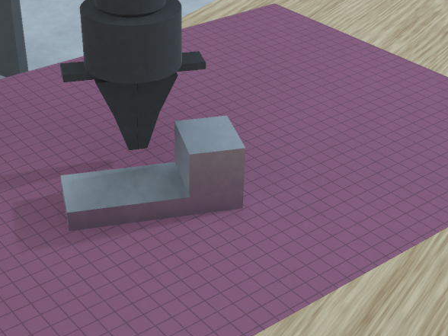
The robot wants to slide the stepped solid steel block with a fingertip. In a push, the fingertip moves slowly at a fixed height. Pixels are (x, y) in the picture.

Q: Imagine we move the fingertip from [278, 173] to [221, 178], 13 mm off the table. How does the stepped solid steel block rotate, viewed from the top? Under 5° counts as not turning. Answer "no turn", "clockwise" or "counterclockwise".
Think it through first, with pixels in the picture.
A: In the picture, it goes mostly left.
The center of mass is at [174, 176]. Projected to the push's height, it's at [174, 181].
The push's line passes through the center of mass.
Pushing left, through the center of mass, slides it with almost no turn.
Answer: no turn
